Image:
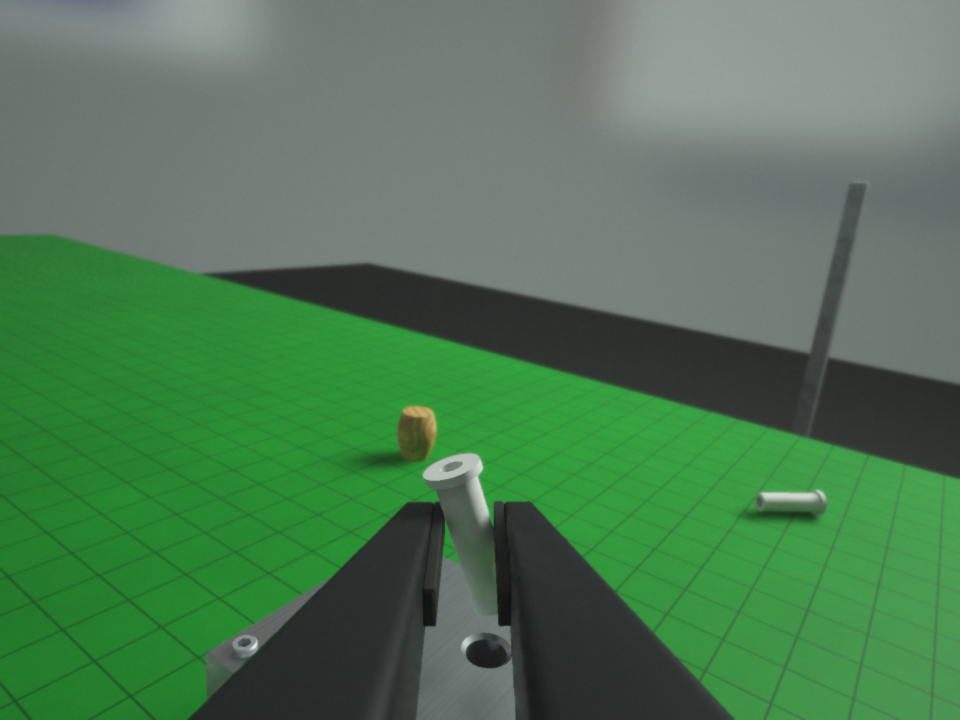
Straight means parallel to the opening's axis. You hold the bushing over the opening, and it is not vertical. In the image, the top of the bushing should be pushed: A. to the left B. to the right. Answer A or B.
B
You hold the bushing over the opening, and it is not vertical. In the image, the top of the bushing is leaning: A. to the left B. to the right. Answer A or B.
A
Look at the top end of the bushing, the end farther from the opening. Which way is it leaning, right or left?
Left
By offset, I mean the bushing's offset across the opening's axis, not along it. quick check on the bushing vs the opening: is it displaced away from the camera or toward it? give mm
toward the camera, 2 mm
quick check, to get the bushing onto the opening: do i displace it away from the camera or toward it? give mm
away from the camera, 2 mm
